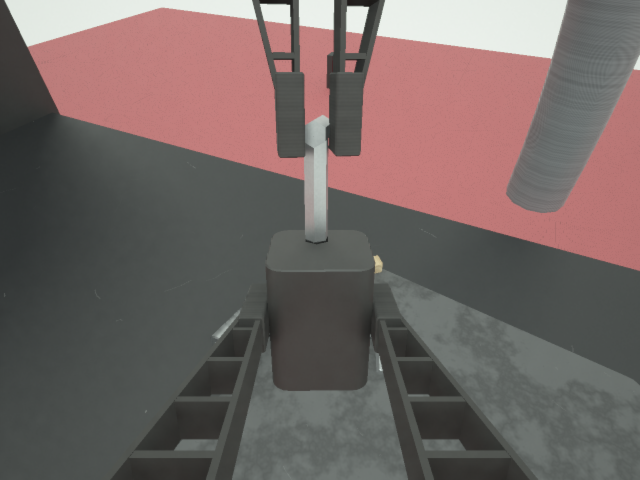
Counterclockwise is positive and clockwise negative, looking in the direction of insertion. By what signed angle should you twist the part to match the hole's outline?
+10.3°
